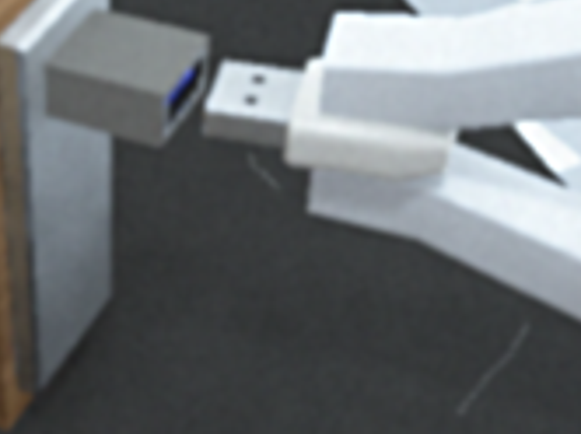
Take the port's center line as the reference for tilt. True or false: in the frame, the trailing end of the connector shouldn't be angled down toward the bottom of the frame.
False
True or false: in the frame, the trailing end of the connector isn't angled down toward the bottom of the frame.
True
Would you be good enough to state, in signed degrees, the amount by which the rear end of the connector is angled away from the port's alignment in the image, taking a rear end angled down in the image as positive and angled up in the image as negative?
-5.6°
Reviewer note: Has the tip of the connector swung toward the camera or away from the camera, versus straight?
The tip has swung 8.9° toward the camera.
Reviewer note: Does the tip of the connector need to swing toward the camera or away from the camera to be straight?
The tip needs to swing 8.9° away from the camera.
